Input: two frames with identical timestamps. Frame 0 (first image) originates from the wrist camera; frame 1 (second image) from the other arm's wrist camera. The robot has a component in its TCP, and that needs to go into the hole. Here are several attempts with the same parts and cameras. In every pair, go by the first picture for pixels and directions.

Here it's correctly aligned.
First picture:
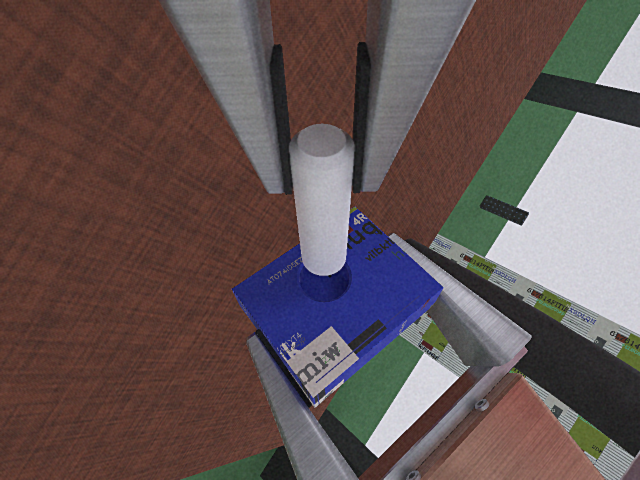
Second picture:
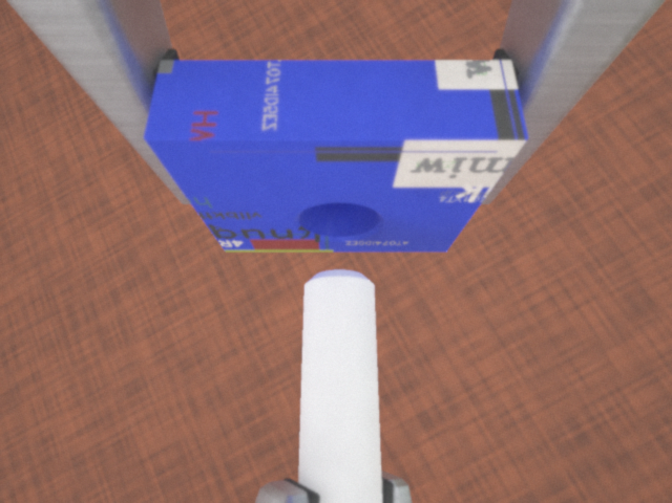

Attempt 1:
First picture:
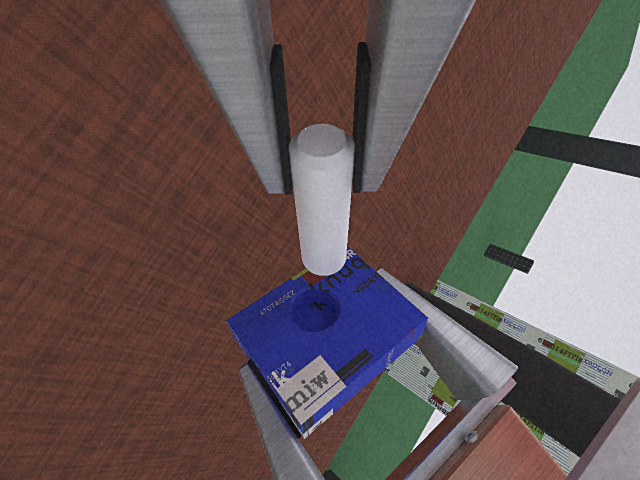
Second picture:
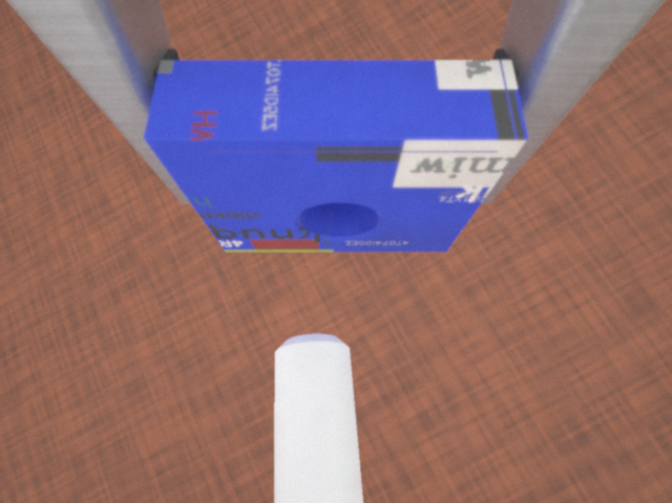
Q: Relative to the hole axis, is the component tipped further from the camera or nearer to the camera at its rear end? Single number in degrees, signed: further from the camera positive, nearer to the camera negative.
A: -8
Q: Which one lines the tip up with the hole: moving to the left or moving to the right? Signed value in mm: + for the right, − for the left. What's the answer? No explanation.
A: -4
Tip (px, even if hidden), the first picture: (323, 259)
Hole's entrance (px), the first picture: (314, 308)
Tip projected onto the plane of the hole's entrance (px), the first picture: (325, 300)
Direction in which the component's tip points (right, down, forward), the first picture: [0.02, 0.55, 0.84]

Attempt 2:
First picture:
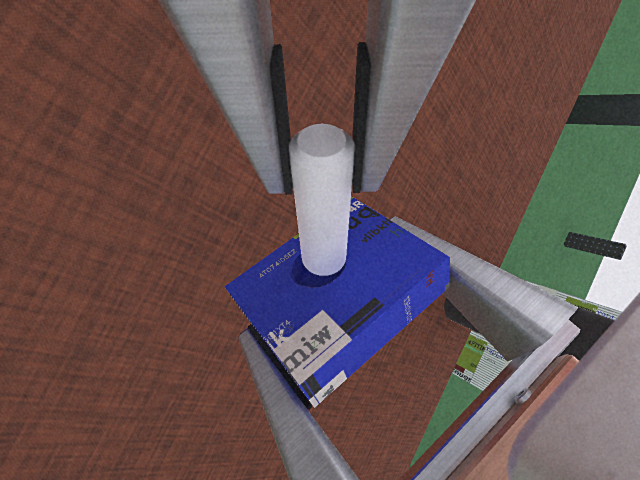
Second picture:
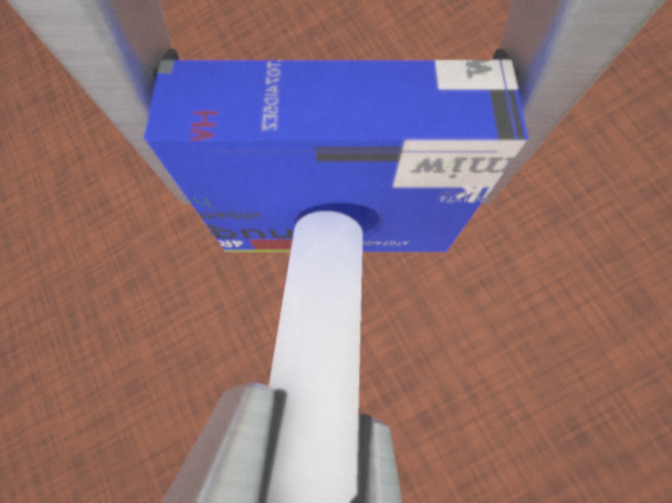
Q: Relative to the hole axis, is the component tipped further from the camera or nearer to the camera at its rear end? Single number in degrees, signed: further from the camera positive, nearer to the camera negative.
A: -14
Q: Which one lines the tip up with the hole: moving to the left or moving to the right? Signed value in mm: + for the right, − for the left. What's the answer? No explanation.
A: -3
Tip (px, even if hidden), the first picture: (323, 259)
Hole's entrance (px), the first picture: (317, 263)
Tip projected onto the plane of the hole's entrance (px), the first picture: (325, 262)
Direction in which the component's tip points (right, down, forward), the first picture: [0.02, 0.55, 0.84]
